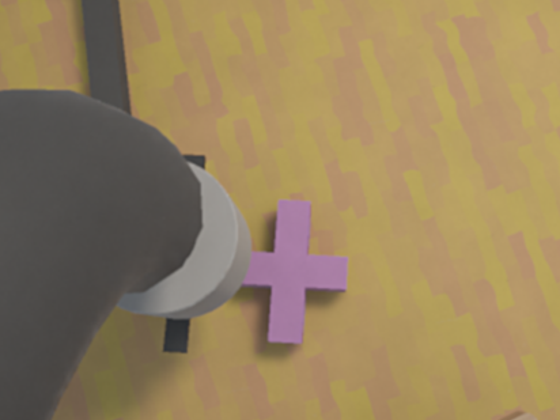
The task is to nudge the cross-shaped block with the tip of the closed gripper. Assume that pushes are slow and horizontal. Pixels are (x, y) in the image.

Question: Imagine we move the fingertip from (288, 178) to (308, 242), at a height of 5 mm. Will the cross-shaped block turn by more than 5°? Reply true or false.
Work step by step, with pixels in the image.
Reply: In the image, it goes mostly down.
The center of mass is at (290, 271).
The push's line passes right of the center of mass.
Pushing down, right of the center of mass, turns it clockwise.
Answer: true
